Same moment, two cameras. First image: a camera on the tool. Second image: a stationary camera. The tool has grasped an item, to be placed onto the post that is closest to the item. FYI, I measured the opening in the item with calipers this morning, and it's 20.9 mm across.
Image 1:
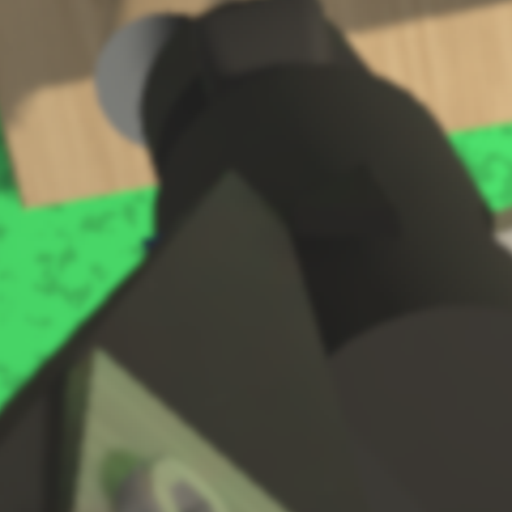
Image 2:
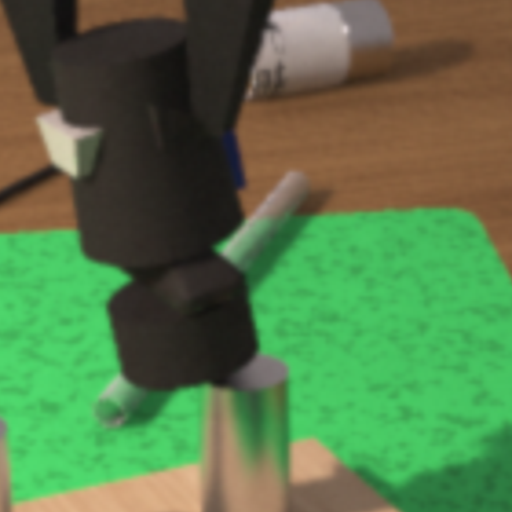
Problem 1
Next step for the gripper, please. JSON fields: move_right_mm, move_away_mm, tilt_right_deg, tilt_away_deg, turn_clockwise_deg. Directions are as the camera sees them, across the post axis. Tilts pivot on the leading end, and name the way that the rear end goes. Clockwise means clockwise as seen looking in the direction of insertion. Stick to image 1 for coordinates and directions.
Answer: {"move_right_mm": -10.4, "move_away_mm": -1.8, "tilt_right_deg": -9, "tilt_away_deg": -2, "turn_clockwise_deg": 0}
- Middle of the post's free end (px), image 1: [170, 83]
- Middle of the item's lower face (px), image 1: [253, 103]
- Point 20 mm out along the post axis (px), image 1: [166, 147]
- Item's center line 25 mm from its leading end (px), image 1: [300, 196]
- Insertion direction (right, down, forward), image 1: [0.00, -0.24, 0.97]
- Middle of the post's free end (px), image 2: [242, 371]
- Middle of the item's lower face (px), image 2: [190, 359]
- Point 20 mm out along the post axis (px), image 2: [240, 281]
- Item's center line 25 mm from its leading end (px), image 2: [166, 248]
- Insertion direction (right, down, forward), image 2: [0.00, 0.91, 0.41]
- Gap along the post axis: 3.3 mm
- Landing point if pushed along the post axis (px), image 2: [191, 374]
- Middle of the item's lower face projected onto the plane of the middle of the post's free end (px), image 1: [252, 94]
